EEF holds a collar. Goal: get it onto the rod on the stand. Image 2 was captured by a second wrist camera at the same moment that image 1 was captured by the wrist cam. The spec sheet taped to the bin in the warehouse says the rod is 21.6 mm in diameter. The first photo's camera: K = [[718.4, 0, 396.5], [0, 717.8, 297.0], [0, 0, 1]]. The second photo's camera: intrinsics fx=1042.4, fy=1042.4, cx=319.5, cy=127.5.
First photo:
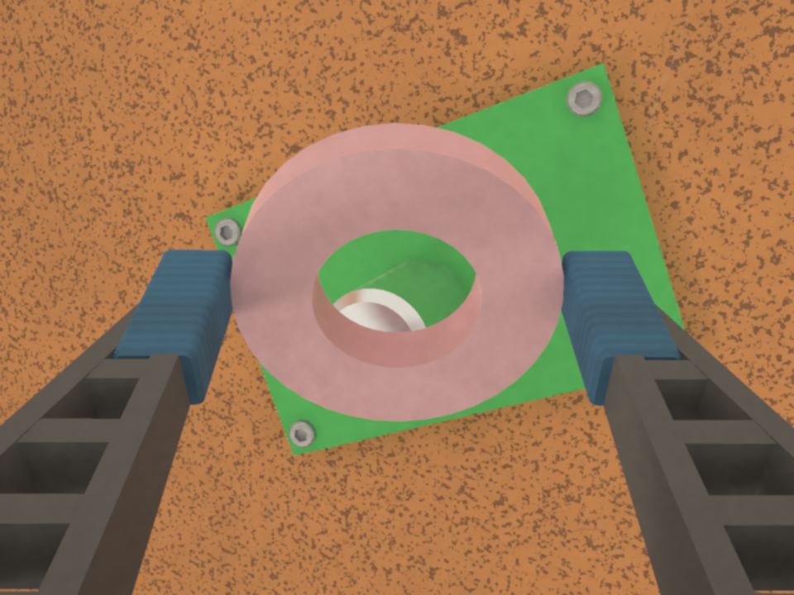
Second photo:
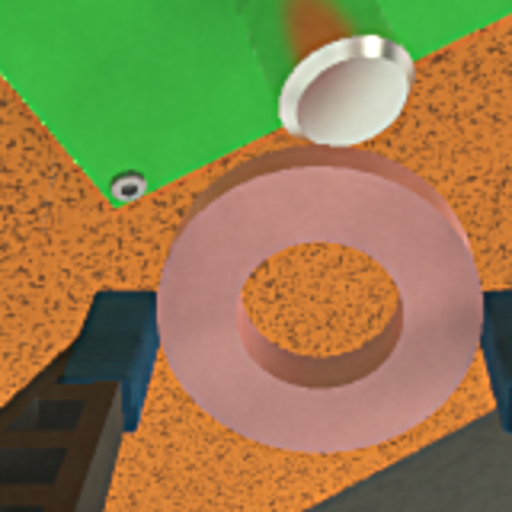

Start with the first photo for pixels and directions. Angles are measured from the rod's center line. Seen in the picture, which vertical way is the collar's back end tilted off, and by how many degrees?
Down, 23.3°

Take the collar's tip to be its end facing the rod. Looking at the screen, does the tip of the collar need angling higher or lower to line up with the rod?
Lower

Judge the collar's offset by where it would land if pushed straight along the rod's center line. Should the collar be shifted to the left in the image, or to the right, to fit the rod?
It should be shifted to the left.

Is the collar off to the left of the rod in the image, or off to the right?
It's off to the right.

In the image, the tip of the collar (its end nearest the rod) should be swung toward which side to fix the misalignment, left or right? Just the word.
right

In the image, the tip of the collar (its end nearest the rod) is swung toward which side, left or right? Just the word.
left

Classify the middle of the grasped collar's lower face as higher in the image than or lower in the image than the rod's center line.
higher

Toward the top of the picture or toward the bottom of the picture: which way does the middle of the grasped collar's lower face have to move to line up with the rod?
down

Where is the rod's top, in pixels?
(370, 349)

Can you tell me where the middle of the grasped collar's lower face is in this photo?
(397, 269)

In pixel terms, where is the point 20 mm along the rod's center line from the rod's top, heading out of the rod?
(326, 384)

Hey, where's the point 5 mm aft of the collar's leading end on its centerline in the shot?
(397, 289)

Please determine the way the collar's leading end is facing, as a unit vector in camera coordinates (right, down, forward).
[0.00, -0.58, 0.81]

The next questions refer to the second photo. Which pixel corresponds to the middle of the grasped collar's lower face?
(319, 287)

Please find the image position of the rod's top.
(352, 102)

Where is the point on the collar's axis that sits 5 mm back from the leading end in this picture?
(319, 305)

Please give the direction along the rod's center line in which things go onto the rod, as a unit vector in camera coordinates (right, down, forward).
[-0.30, -0.66, 0.69]

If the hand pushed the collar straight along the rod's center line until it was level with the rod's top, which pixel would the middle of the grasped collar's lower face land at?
(285, 201)

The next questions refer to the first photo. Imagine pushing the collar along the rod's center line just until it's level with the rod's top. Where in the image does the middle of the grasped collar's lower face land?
(428, 252)

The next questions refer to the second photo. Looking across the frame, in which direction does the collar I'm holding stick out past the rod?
To the left.

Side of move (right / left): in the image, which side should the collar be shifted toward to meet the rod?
Right
